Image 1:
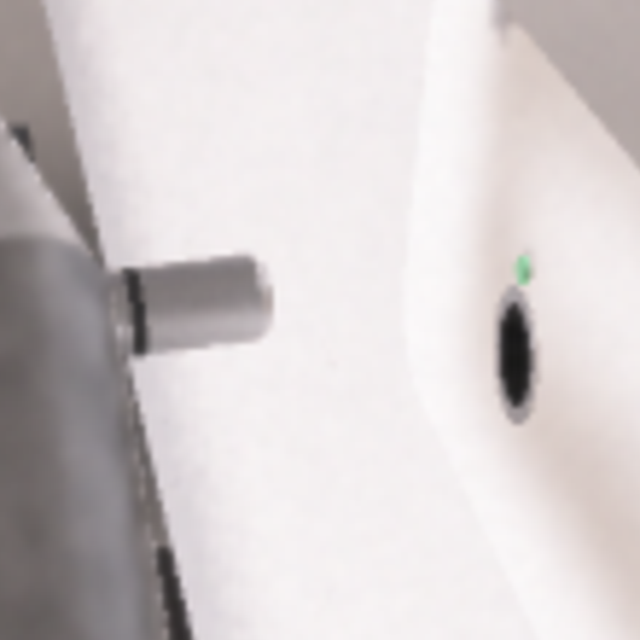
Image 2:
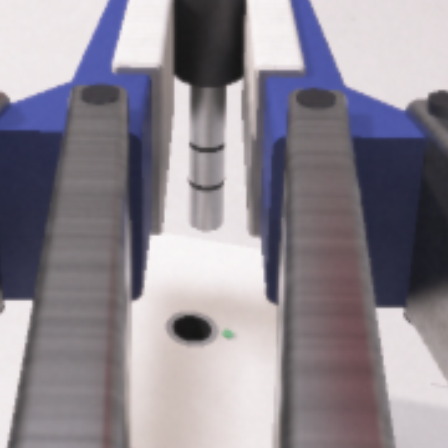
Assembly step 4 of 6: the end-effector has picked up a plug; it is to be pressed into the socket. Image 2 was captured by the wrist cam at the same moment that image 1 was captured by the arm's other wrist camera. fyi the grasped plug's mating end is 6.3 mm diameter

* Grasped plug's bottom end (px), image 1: (268, 295)
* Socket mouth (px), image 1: (515, 355)
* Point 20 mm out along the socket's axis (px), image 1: (211, 363)
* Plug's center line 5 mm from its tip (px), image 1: (197, 304)
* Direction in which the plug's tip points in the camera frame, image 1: [0.99, -0.13, -0.06]
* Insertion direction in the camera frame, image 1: [1.00, -0.03, -0.02]
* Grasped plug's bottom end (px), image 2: (205, 225)
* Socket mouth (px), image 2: (192, 328)
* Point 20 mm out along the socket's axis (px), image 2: (206, 231)
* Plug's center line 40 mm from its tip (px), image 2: (209, 16)
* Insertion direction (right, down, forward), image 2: [-0.12, 0.92, 0.36]
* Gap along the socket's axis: 14.3 mm
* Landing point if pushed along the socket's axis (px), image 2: (196, 291)
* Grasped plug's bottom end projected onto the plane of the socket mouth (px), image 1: (471, 289)
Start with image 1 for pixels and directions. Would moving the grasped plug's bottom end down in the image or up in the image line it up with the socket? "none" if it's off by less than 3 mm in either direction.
Down
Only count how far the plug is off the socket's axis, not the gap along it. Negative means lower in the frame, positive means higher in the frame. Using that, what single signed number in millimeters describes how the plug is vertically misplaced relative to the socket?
+4.5 mm
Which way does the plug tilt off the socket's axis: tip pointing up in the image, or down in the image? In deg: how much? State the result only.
Up, 5.7 deg
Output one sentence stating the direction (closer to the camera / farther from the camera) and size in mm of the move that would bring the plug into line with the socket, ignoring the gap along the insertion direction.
Move it 9.5 mm closer to the camera.
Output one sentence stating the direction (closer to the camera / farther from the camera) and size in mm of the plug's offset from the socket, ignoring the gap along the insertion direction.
The plug is 9.5 mm farther from the camera.
